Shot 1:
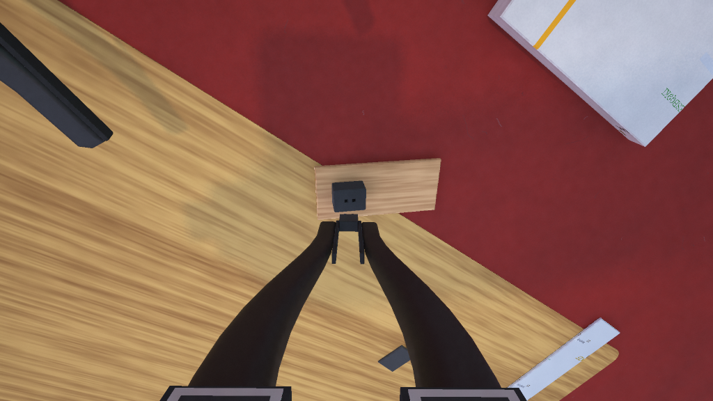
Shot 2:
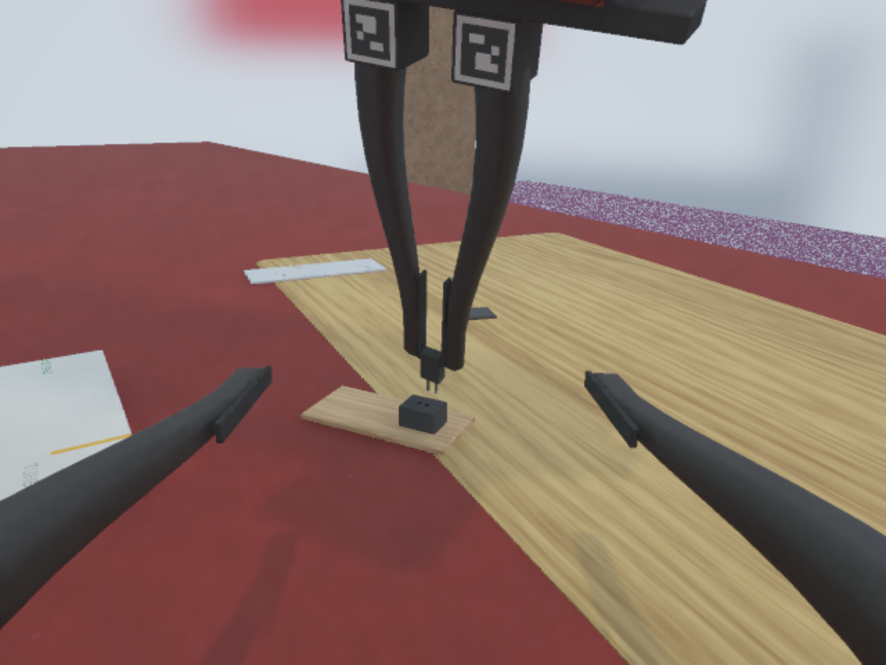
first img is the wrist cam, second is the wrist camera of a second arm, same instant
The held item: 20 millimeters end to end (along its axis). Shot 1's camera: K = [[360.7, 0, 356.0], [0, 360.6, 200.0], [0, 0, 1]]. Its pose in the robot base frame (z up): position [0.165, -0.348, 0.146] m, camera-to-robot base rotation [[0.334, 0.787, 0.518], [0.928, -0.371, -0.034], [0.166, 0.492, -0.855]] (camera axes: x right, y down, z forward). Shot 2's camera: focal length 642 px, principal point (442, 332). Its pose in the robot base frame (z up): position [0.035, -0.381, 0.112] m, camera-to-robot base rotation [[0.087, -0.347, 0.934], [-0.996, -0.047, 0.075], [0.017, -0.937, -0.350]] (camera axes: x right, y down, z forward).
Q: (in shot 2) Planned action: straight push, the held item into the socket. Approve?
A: No. Tilt the held item's tail end 20.3 deg to the far side, pivoting on its tip. Twist it 2.6 deg counterclockwise, as seen from its tail end. Shift the held item 0.004 m left and 0.005 m to the near side. Then slide it straight in.
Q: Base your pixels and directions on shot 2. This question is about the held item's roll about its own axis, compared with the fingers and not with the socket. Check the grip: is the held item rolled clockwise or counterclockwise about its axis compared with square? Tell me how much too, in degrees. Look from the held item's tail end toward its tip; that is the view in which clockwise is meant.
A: Unclear from this view: somewhere between 20.0 deg clockwise and 8.0 deg counterclockwise. I'd look again from closer, or from another side.
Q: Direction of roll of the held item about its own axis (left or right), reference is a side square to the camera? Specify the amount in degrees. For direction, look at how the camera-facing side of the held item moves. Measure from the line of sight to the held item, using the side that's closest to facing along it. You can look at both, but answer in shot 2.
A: Unclear from this view: probably between 70.0 deg left and 15.0 deg left. A closer look or another angle would help.
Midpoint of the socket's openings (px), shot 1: (350, 200)
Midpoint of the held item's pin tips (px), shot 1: (348, 214)
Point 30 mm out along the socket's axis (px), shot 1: (361, 238)
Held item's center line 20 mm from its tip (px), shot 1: (348, 226)
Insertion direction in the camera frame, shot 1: [-0.17, -0.49, 0.85]
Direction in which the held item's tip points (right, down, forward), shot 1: [-0.02, -0.20, 0.98]
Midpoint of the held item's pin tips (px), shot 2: (432, 391)
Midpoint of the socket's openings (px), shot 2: (423, 403)
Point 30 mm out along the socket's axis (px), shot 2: (423, 329)
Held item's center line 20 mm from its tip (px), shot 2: (432, 353)
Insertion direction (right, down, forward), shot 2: [-0.02, 0.94, 0.35]
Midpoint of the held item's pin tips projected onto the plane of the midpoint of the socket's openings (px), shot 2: (432, 398)
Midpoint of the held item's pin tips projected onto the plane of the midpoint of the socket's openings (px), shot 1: (348, 211)
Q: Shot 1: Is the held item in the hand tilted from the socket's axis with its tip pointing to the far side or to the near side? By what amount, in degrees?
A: Far side, 20.0 deg
